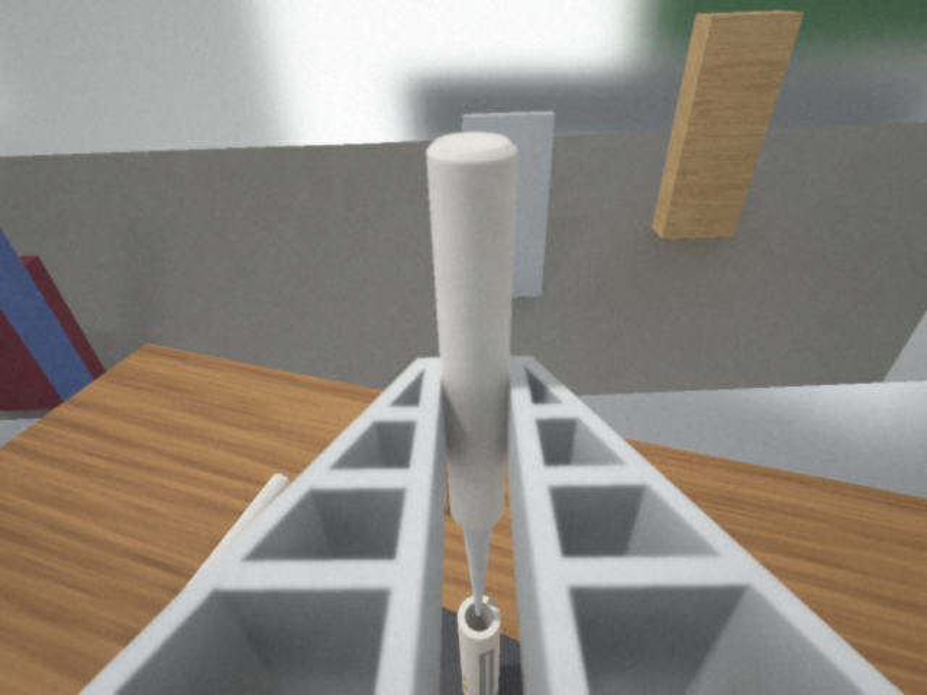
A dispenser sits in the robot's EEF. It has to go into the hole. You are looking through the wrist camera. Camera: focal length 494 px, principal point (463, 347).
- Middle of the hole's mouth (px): (479, 616)
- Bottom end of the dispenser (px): (478, 613)
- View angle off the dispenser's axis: 26°
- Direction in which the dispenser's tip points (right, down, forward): [0.03, 0.81, 0.59]
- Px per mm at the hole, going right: 3.7
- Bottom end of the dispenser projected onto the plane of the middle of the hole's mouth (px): (478, 616)
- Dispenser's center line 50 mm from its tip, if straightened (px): (476, 496)
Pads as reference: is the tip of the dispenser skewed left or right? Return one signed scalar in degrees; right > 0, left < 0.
0
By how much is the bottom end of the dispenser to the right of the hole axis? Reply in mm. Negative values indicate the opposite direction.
0
